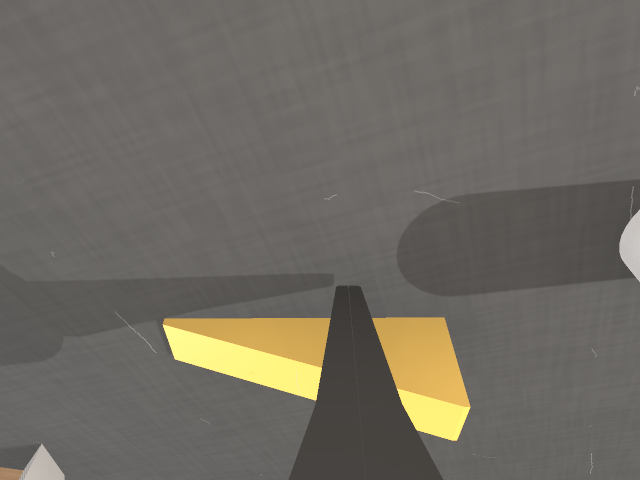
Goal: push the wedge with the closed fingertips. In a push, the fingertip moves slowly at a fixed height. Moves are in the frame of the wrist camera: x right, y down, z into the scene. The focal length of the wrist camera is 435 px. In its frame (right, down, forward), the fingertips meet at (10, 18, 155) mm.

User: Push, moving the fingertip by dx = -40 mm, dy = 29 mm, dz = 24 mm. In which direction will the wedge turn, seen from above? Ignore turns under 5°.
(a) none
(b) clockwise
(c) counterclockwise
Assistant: c

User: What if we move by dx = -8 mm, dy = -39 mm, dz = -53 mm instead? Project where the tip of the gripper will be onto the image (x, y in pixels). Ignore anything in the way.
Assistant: (326, 149)
